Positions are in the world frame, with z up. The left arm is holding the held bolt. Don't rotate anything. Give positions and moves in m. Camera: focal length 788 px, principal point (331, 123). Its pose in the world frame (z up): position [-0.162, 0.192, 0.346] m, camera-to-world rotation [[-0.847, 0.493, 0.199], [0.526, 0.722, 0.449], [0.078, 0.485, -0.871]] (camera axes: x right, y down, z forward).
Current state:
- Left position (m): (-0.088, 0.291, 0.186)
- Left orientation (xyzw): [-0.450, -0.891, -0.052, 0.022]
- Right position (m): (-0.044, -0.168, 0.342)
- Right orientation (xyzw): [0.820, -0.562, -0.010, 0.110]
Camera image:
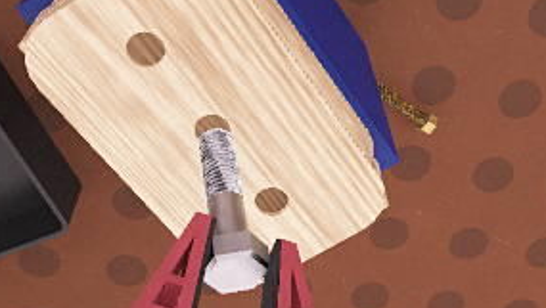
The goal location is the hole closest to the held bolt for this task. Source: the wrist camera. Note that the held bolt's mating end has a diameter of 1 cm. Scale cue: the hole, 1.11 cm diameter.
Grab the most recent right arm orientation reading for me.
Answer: [0.820, -0.562, -0.010, 0.110]
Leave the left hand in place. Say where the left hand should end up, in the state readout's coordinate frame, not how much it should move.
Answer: (-0.088, 0.291, 0.186)
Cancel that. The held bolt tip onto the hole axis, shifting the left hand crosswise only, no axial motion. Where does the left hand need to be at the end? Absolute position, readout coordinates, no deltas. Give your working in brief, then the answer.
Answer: Now at (-0.088, 0.291, 0.186)
Move by (0.004, 0.002, 0.000)
x: -0.088 + 0.004 = -0.084
y: 0.291 + 0.002 = 0.293
z: 0.186 + 0.000 = 0.186
Answer: (-0.084, 0.293, 0.186)
